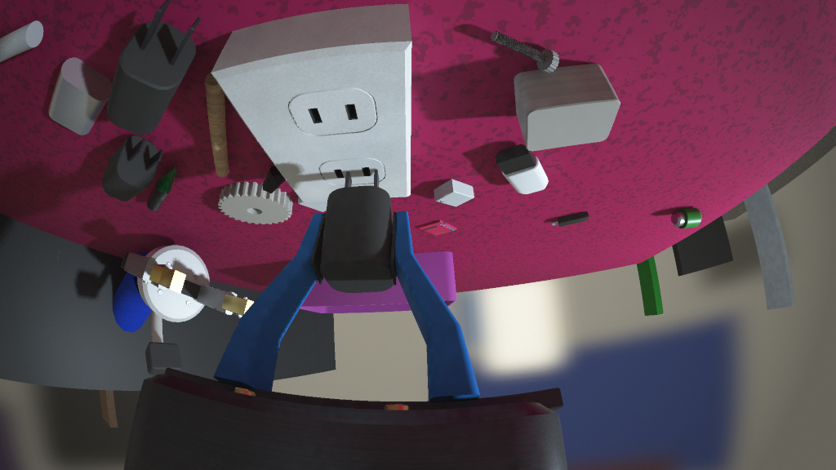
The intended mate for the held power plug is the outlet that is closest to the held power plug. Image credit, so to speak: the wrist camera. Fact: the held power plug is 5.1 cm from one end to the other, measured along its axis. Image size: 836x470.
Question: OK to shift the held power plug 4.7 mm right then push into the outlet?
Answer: Not yet. That move goes the wrong way. Swing the held power plug's tail end 2 deg right and 13 deg away from the camera, pivoting on its tip. Move the held power plug 4.7 mm left. Then guide it straight in.
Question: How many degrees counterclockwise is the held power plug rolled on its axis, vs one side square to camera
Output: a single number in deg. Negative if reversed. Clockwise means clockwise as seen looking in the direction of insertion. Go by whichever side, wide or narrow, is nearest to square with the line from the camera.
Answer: 11
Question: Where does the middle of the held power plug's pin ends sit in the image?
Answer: x=362, y=174
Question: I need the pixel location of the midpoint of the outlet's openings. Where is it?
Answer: x=352, y=172
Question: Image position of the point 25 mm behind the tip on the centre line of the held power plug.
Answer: x=360, y=219
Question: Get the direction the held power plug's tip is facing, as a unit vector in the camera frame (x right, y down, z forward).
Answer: [-0.07, -0.85, 0.53]
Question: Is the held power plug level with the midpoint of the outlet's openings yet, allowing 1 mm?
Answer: Yes
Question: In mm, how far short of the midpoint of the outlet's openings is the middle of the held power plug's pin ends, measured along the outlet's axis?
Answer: 0.8 mm
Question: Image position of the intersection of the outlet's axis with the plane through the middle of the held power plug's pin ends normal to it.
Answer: x=352, y=174
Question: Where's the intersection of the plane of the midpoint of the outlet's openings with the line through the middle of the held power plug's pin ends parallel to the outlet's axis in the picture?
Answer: x=362, y=172
